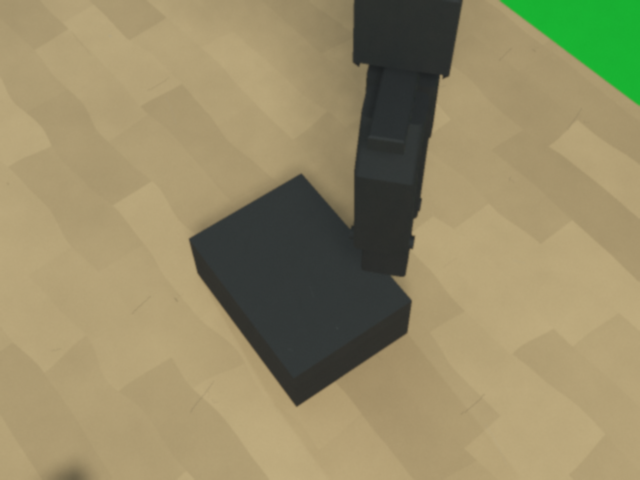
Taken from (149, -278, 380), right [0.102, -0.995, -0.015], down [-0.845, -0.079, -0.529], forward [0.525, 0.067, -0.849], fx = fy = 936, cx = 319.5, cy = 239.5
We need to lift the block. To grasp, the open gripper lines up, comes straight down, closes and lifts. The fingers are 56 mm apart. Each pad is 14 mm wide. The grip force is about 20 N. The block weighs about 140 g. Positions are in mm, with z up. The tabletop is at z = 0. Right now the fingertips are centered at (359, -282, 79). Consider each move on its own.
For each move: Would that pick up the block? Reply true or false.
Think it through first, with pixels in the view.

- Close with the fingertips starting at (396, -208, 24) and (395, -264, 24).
Open fingertips: (237, 184) and (357, 194)
Their height above the table: 24 mm
Way in: clear.
The fingers overlap it by 7 mm from their tips.
They meet a corner or a slope.
That's too steep for friction to hold.
Answer: false

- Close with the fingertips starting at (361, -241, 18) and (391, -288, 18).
Open fingertips: (298, 260) and (407, 212)
Their height above the table: 18 mm
Way in: a finger hits the block at (287, 233).
Answer: false
